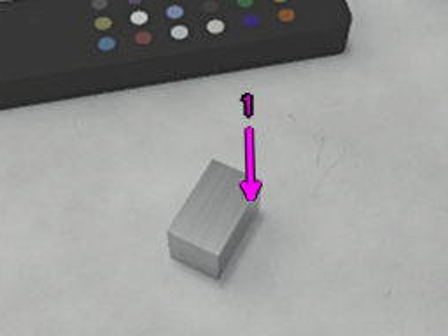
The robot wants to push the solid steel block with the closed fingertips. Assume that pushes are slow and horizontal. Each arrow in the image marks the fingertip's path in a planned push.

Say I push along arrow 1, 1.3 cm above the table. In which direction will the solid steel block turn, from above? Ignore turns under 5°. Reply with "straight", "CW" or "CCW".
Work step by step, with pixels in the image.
The push goes from (249, 129) to (251, 197).
In the image, it goes mostly down.
The center of mass is at (215, 219).
The push's line passes right of the center of mass.
Pushing down, right of the center of mass, turns it clockwise.
Answer: CW
